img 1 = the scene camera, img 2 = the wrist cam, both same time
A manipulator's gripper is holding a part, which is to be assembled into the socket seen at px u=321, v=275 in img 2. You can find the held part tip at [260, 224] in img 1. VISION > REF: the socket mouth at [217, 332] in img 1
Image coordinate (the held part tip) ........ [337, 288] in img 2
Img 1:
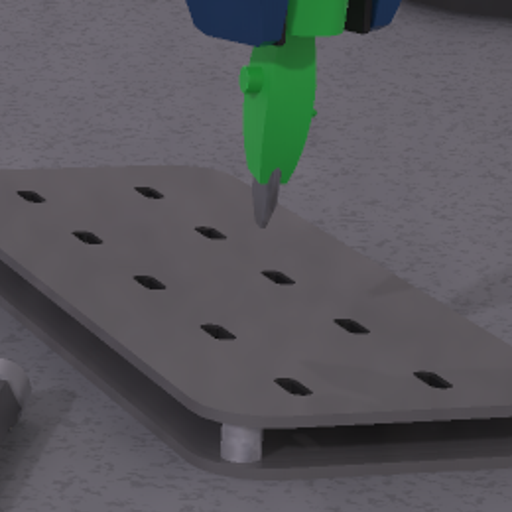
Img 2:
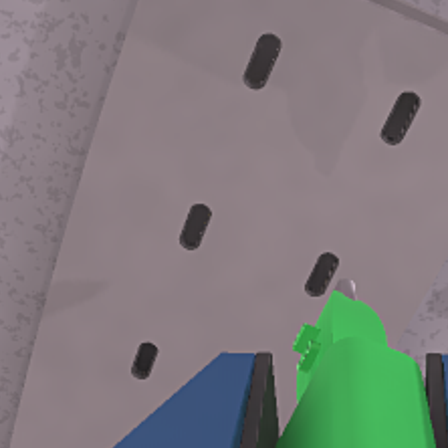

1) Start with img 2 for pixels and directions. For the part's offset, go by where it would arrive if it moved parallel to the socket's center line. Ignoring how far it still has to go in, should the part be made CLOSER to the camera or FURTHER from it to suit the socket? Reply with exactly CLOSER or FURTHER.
FURTHER

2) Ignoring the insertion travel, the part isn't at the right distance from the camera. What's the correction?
Move it farther from the camera.

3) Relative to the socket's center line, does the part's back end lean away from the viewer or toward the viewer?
toward

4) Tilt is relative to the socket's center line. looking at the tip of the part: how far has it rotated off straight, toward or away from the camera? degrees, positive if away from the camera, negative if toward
+10°

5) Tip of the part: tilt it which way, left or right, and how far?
3° to the right

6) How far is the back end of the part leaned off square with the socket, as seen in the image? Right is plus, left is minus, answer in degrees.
3°
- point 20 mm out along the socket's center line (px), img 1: [227, 181]
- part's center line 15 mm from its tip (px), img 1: [276, 113]
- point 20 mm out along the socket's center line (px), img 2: [312, 366]
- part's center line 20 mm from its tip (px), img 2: [341, 374]
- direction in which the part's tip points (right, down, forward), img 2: [-0.07, -0.37, 0.93]
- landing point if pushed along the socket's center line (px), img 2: [343, 217]
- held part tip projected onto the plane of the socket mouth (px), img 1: [251, 351]

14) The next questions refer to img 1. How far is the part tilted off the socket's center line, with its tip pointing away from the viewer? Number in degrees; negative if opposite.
+9
